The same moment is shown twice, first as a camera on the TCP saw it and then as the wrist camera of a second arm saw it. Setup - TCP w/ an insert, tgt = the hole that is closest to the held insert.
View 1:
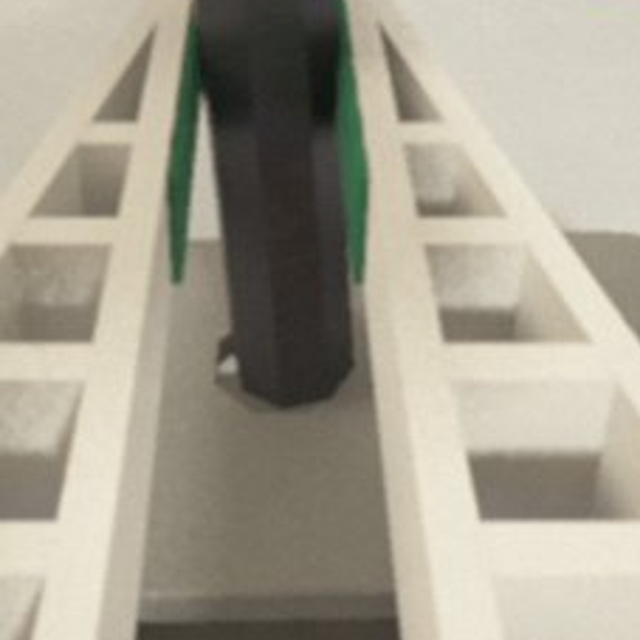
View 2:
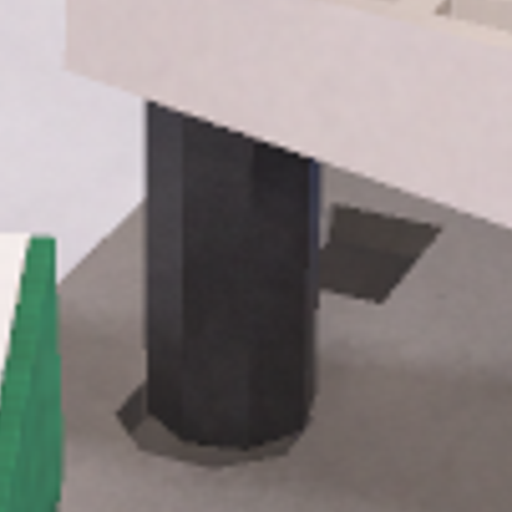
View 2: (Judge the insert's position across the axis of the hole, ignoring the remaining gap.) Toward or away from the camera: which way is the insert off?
Away from the camera
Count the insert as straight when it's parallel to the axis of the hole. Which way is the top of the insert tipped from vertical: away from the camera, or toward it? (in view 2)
toward
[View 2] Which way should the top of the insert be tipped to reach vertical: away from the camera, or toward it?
away
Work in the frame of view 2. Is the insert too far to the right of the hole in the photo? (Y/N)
Y
